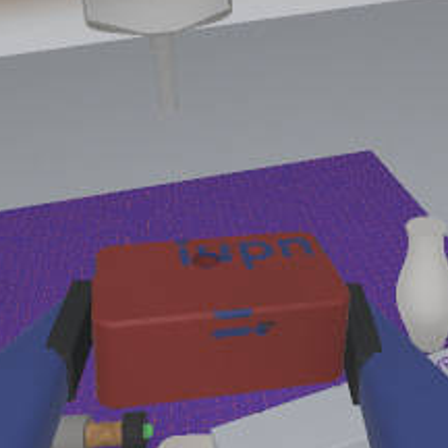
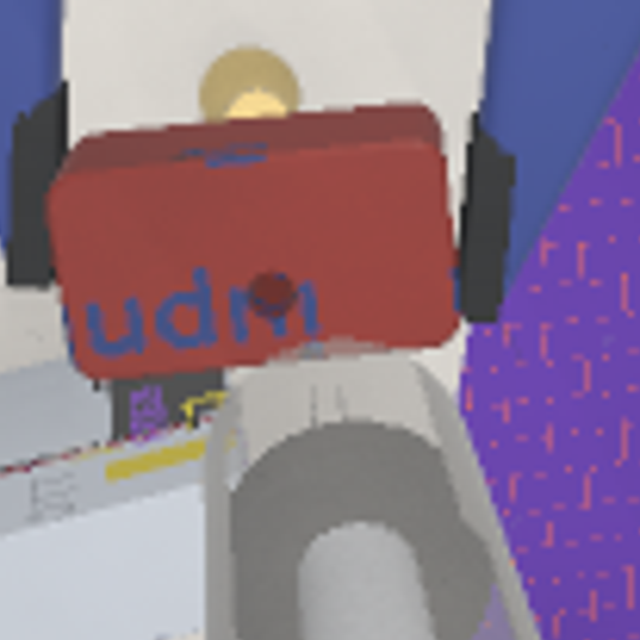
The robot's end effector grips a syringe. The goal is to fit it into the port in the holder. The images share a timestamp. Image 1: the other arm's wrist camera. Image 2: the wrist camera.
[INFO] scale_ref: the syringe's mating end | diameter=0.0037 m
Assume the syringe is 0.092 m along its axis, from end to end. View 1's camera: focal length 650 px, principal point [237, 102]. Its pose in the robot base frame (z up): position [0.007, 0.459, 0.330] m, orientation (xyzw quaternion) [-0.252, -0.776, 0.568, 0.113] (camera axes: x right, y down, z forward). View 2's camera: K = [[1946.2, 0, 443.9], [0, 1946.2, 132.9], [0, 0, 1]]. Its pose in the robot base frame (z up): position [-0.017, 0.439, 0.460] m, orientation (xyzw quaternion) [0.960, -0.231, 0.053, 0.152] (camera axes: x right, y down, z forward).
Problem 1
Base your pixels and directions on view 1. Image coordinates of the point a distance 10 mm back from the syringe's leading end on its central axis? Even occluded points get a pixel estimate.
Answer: [163, 49]
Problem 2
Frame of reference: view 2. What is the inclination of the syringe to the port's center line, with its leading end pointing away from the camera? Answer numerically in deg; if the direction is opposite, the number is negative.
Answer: 2.3
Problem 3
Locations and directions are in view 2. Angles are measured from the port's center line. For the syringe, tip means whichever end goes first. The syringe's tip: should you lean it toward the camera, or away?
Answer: toward
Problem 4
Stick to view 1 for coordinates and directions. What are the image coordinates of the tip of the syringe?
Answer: [169, 108]
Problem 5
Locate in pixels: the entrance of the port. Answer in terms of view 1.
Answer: [206, 259]
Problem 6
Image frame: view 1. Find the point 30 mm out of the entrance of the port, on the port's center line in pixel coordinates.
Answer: [208, 99]
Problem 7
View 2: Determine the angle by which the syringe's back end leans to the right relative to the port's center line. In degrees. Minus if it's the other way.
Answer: 4.9
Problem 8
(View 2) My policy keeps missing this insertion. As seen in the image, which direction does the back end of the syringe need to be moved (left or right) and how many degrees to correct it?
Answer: Left, 4.9 degrees
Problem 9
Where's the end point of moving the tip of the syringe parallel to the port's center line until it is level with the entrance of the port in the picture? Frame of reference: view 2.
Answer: [331, 288]
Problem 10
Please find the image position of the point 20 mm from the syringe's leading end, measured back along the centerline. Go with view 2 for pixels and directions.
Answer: [341, 488]
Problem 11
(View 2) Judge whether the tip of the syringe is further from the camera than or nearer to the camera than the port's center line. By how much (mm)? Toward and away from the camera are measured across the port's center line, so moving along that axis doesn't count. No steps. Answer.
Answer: 1.4 mm nearer
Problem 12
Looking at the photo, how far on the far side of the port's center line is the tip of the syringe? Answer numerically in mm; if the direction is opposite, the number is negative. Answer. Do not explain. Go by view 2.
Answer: -1.4
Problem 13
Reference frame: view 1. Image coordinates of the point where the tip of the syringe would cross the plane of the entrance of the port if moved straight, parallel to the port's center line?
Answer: [170, 263]
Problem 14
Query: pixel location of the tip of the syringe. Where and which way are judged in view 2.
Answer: [325, 397]
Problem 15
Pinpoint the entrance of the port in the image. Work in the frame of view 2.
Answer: [271, 295]
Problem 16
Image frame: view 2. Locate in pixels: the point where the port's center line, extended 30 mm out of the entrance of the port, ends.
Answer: [255, 411]
